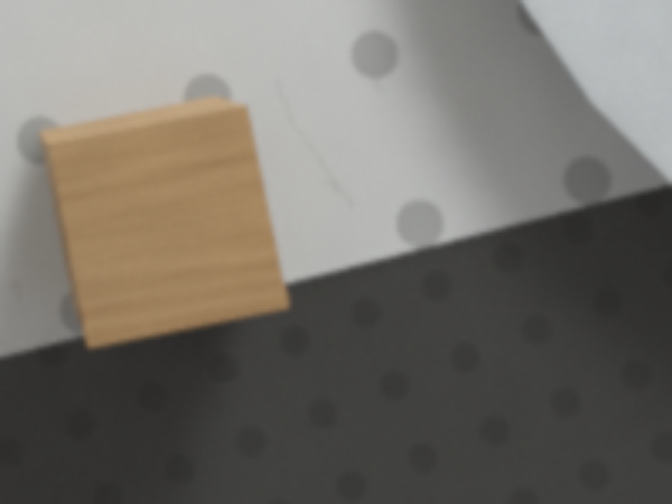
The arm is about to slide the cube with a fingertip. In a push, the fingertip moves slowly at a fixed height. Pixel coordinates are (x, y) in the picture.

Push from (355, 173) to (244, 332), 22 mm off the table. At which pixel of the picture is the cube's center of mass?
(155, 213)

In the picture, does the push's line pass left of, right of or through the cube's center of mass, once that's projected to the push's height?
Right of it

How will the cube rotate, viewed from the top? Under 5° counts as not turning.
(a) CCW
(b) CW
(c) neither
b
